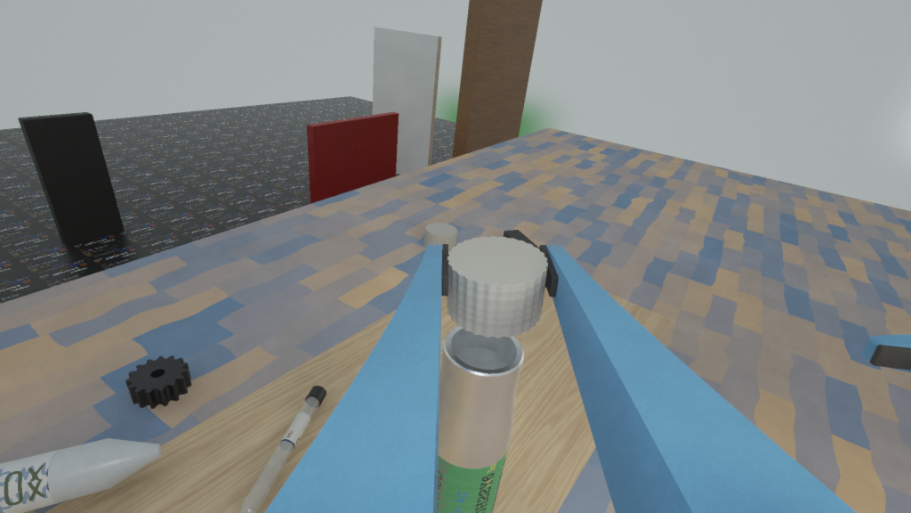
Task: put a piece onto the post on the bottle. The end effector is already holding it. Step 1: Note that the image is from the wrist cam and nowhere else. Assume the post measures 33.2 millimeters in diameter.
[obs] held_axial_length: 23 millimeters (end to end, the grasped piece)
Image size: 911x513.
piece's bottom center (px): [493, 307]
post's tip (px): [483, 346]
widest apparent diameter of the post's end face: 78 px
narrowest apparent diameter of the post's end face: 49 px
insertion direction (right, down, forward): [-0.11, 0.87, 0.48]
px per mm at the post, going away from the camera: 1.6
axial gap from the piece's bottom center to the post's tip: 0.0149 m
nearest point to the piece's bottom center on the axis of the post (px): [489, 316]
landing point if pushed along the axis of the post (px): [488, 336]
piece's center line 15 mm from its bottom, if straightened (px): [499, 276]
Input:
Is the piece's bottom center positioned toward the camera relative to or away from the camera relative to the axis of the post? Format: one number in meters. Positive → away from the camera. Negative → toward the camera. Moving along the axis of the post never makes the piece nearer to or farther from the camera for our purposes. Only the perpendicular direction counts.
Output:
0.0067
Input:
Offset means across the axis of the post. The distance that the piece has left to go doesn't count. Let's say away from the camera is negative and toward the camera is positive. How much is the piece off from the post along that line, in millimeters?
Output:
-6.7 mm
